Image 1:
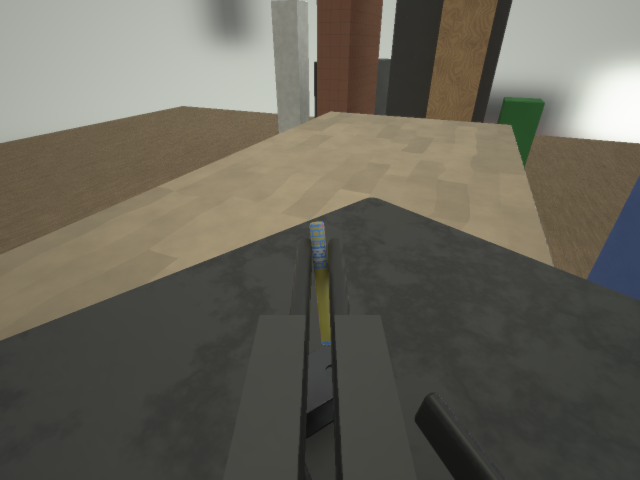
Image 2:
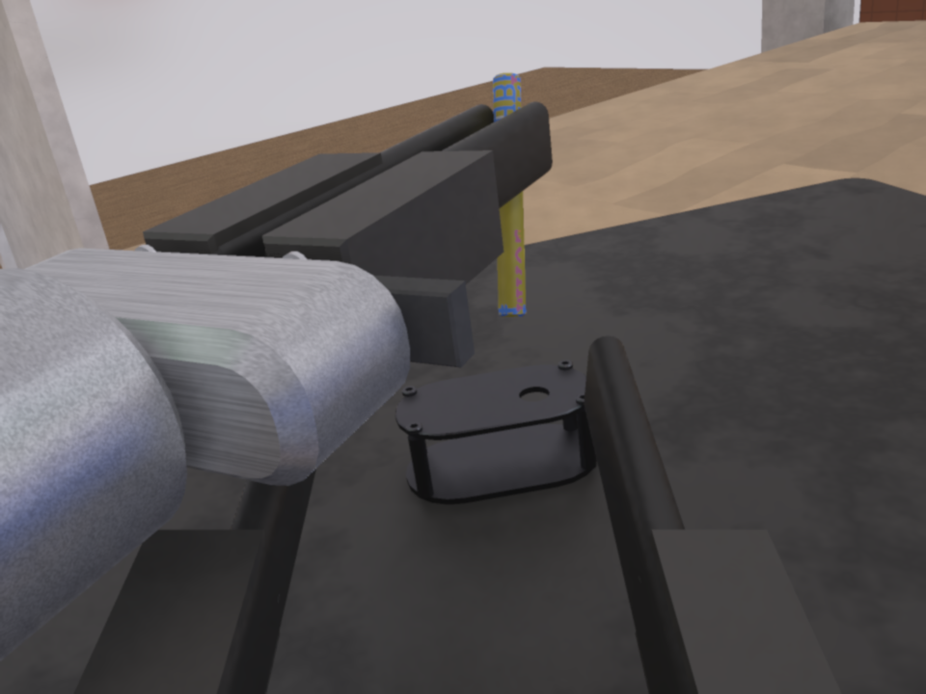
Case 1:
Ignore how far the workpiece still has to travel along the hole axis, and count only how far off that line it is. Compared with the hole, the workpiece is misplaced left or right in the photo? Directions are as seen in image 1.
Left
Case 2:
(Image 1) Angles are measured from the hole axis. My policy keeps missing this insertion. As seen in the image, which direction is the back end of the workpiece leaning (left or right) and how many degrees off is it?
Left, 6.6 degrees
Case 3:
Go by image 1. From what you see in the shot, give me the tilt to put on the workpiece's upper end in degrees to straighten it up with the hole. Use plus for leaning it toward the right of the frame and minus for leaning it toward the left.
6.6°
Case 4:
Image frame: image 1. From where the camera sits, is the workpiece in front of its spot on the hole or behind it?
in front
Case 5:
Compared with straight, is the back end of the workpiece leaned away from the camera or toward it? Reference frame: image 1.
Away from the camera
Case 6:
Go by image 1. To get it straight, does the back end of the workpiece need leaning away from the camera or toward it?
Toward the camera
